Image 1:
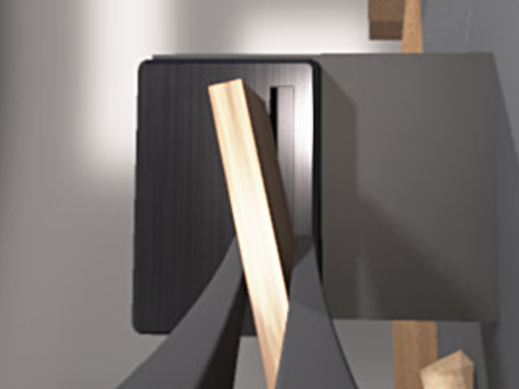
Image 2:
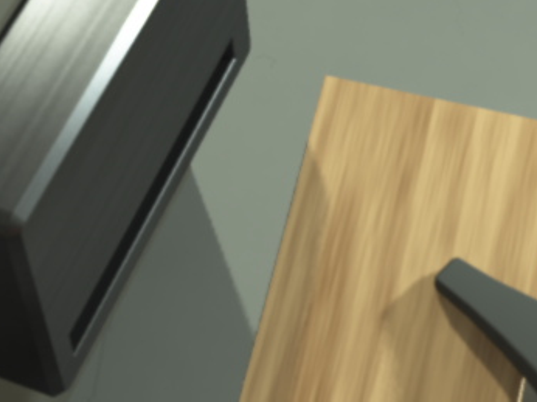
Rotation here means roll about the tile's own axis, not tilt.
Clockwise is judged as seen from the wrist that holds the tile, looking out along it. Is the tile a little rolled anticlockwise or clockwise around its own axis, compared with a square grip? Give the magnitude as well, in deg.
13.6° anticlockwise
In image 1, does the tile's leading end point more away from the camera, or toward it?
Away
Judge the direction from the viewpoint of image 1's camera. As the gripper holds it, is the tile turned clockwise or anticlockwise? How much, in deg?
13.6° anticlockwise
